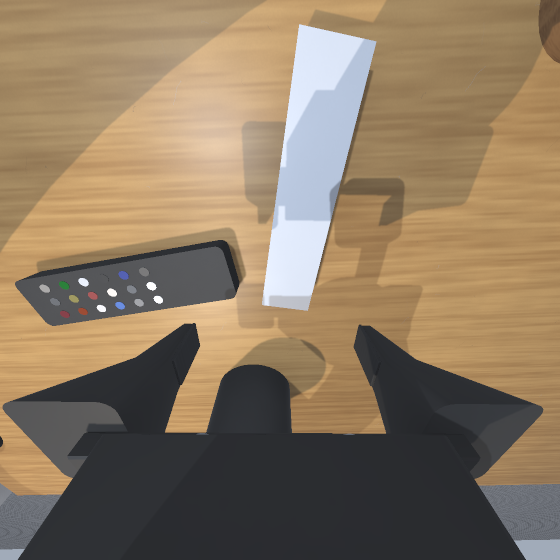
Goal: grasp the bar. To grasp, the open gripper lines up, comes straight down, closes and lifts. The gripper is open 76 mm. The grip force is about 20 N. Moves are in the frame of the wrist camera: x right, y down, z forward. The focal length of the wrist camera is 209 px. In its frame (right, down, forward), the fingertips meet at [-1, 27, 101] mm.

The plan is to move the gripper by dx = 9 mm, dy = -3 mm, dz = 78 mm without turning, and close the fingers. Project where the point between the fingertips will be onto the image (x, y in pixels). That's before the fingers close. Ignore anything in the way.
[288, 307]

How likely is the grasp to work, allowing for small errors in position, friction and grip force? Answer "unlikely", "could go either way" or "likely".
unlikely
